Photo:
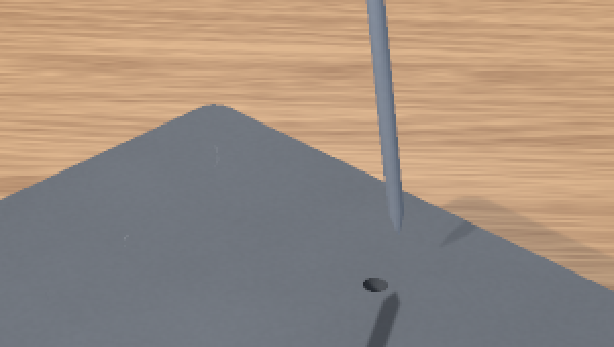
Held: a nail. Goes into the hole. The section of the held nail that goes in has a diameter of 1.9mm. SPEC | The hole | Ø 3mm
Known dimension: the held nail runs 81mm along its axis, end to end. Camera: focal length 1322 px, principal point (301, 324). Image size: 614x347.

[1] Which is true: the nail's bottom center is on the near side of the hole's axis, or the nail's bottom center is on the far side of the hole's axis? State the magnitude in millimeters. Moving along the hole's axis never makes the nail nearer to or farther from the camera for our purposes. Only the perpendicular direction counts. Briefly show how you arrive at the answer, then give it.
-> Bottom at (398, 233), hole at (375, 284)
Gap along the axis ≈ 5.5 mm
Pushed straight in, it lands at (394, 271)
Its miss has a component of 14.7 px to the far side
Scale that way ≈ 4.76 px/mm
Offset = 14.7 / 4.76 = 3.1 mm
Final answer: 3.1 mm to the far side

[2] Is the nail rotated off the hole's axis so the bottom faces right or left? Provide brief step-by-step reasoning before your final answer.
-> Bottom at (398, 233)
20 mm back along its center line: (382, 76)
If it were straight, that would be at (414, 81)
The difference has a component of 31.6 px left
At about 9.11 px/mm, that's 31.6 / 9.11 = 3.5 mm
Its top leans asin(3.5 / 20) = 10° that way, so its bottom points right
Final answer: right

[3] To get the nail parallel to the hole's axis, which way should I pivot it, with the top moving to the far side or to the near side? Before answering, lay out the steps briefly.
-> If it were straight, the nail would be seen about 57° from end-on
It's seen about 60° from end-on
Its top leans 60 - 57 = 3° to the far side, so its bottom points to the near side
Final answer: near side
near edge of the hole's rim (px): (374, 291)
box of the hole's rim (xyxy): [362, 277, 387, 291]
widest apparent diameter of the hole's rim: 25 px
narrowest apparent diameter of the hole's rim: 14 px
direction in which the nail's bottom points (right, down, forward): [0.12, 0.83, 0.54]
